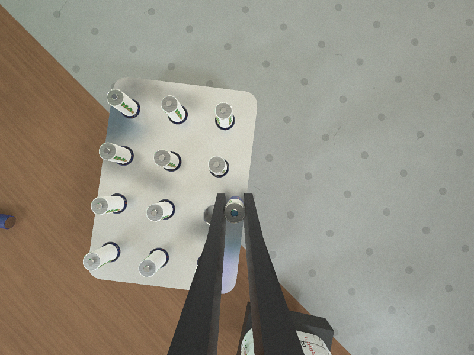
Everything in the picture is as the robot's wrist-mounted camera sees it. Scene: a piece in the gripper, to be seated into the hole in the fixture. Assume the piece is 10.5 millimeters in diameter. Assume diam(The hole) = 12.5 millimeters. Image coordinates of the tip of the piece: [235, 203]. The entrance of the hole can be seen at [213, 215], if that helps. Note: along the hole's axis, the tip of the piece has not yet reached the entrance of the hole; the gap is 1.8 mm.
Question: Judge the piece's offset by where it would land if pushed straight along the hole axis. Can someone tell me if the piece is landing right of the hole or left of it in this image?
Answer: It's landing right of it.
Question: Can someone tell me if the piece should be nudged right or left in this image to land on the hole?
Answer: It should be nudged left.
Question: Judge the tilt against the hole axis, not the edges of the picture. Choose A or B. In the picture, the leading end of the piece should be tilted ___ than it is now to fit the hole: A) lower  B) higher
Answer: A
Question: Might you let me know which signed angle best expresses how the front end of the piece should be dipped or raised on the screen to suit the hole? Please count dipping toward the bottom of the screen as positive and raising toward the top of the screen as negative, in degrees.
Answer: +2°
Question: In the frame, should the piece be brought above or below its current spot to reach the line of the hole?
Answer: Below
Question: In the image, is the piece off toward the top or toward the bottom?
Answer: Top
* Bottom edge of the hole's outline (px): [213, 224]
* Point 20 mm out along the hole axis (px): [210, 219]
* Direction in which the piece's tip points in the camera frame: [0.00, 0.01, 1.00]
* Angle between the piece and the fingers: 16°
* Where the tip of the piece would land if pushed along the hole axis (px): [235, 203]
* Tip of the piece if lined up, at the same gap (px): [212, 215]
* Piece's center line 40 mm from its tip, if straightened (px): [235, 209]
